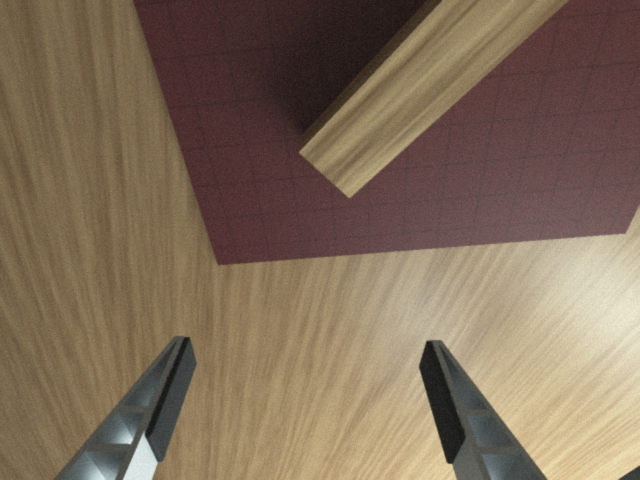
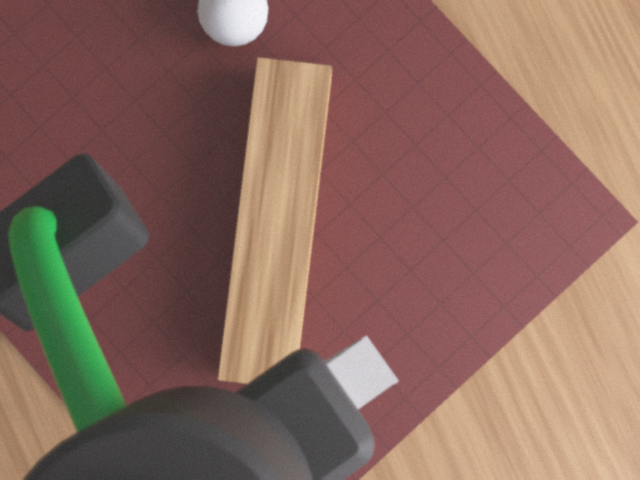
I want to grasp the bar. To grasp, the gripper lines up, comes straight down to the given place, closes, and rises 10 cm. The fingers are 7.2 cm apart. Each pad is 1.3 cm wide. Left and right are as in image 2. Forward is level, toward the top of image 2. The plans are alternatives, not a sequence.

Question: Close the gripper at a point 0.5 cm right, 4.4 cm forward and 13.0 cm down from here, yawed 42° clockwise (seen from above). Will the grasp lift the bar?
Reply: Yes

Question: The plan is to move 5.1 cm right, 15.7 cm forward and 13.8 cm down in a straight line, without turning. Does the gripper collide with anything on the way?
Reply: Yes

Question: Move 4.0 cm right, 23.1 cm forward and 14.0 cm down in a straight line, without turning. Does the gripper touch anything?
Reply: Yes.

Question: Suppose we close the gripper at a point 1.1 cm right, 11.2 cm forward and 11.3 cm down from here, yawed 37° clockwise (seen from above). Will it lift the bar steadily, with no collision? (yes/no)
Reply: no

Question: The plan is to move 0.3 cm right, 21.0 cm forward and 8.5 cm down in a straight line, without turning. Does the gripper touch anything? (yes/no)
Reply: no

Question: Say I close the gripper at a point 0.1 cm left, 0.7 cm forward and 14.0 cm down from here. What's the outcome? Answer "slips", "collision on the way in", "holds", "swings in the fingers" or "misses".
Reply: slips

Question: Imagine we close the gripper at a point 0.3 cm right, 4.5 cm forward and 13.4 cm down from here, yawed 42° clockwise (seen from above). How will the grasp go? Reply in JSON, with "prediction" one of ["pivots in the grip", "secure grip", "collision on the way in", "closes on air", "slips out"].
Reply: {"prediction": "secure grip"}

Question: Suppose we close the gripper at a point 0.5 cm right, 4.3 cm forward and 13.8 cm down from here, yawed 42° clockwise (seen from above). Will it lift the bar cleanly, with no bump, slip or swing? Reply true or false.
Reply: true

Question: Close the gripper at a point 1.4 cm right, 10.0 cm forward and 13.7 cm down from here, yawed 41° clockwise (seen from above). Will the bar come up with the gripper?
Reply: Yes.

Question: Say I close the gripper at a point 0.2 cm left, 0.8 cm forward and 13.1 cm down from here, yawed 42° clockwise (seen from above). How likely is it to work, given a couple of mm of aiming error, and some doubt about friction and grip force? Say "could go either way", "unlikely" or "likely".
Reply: could go either way

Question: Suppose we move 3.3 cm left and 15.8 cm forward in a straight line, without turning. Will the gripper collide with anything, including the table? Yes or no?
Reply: No

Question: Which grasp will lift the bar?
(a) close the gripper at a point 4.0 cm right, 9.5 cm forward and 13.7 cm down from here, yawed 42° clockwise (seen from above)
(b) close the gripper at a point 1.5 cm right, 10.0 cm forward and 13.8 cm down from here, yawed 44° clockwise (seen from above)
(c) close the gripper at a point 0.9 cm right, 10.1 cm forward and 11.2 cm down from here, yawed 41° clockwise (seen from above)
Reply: (b)

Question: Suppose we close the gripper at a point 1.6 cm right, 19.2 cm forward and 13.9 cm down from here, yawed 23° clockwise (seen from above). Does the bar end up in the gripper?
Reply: No

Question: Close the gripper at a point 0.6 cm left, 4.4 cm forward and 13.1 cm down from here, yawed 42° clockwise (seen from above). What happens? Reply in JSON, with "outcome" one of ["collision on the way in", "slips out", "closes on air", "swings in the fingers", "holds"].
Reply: {"outcome": "holds"}
